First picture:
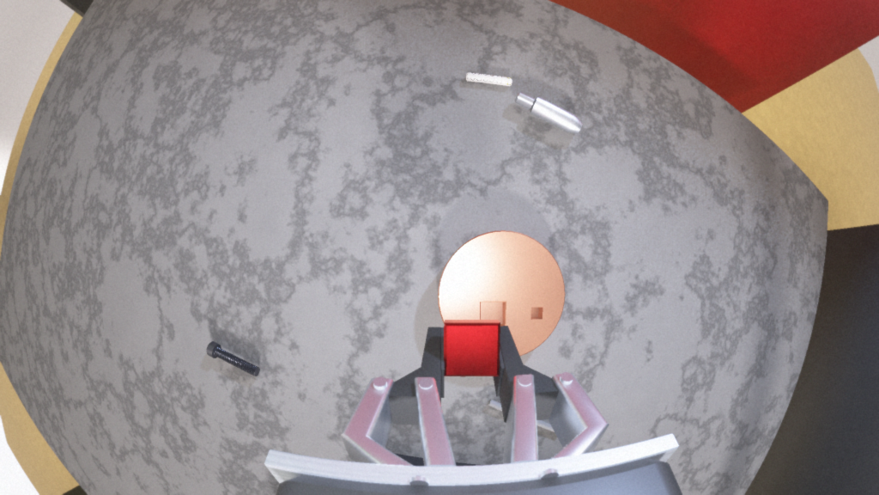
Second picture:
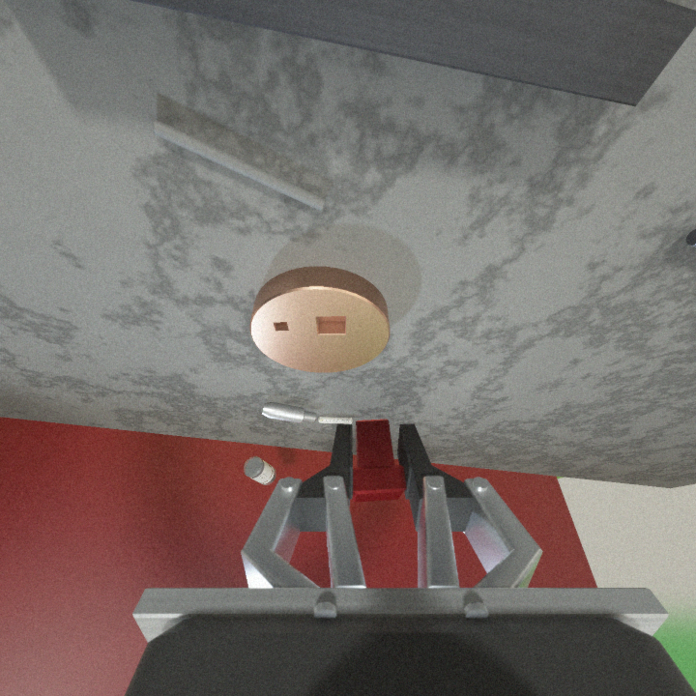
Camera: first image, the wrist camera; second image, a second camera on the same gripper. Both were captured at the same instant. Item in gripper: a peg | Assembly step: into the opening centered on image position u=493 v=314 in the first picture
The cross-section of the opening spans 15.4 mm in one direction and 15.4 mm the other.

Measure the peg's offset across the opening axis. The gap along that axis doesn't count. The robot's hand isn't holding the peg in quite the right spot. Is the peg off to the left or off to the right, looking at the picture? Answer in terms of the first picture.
It's off to the left.
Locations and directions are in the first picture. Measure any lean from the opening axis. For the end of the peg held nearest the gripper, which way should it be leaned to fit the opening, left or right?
right
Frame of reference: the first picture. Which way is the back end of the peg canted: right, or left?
It's canted left.
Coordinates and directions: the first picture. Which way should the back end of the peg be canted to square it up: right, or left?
It should be canted right.
